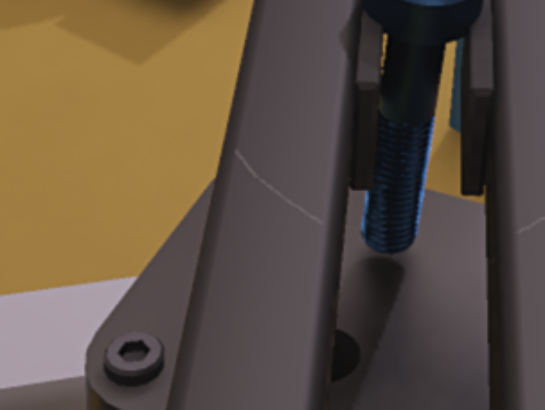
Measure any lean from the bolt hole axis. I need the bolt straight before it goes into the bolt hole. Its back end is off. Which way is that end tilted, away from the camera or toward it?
Toward the camera.

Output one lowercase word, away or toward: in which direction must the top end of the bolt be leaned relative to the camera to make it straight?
away

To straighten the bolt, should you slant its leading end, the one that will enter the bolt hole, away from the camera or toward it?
toward

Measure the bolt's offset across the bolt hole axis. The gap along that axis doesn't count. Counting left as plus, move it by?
6.0 mm

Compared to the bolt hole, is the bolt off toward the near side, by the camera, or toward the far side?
Toward the far side, 15.1 mm.

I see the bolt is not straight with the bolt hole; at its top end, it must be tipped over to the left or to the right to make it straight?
It must be tipped to the left.

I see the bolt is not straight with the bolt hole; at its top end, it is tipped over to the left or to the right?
It is tipped to the right.
